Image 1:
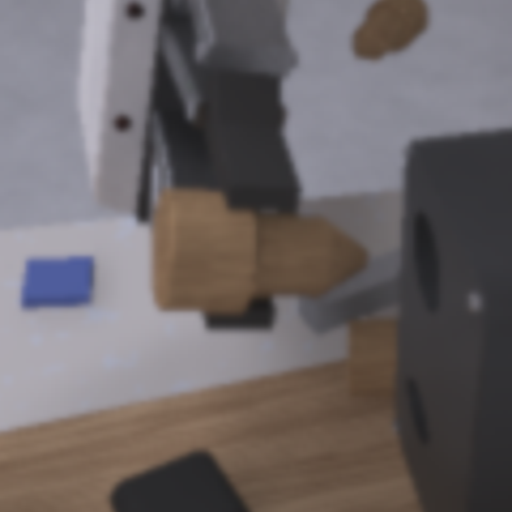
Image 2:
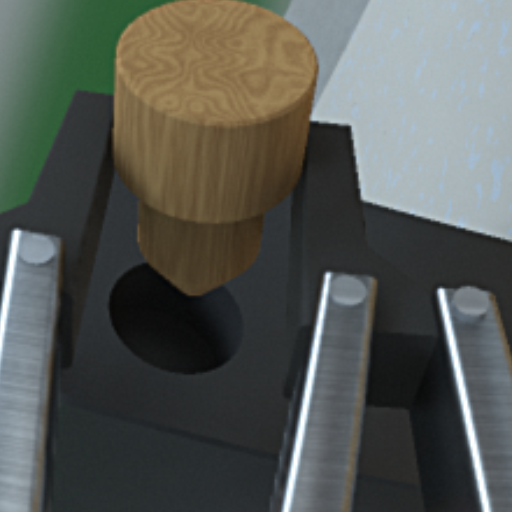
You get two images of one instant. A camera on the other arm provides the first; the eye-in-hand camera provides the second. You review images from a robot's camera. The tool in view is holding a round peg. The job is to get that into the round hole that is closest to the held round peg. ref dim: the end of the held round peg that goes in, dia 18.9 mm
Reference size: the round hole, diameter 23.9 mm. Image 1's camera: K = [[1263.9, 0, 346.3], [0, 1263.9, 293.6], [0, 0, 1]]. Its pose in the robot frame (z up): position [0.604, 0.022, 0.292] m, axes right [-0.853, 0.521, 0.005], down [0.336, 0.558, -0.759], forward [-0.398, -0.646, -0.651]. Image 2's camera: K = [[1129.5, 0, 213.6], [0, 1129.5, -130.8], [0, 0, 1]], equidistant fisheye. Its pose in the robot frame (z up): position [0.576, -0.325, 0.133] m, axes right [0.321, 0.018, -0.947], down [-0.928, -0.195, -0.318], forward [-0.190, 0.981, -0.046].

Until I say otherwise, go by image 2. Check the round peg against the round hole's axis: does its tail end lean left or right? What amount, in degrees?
13 deg left
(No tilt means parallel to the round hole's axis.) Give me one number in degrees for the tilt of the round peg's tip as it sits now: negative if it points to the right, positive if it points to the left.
-13°
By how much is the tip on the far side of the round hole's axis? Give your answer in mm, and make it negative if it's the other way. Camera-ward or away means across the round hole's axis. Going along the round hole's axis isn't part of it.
-3.5
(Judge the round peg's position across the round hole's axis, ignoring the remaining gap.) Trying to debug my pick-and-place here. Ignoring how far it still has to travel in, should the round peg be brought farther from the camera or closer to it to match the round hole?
Farther
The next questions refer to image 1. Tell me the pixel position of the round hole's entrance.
[426, 262]
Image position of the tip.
[364, 258]
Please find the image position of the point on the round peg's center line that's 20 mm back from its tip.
[281, 255]
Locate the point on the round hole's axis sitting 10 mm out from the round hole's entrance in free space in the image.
[384, 267]
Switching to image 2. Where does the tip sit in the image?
[194, 284]
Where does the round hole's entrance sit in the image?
[176, 315]
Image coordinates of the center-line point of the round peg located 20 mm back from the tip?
[203, 199]
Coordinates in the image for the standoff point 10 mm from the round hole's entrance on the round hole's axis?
[193, 282]
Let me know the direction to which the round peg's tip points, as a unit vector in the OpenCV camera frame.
[-0.08, 0.87, 0.49]
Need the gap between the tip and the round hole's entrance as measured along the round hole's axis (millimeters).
13.8
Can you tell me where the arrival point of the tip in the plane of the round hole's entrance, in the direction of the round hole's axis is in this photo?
[170, 330]
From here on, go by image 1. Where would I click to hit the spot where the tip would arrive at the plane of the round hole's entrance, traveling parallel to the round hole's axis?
[422, 250]
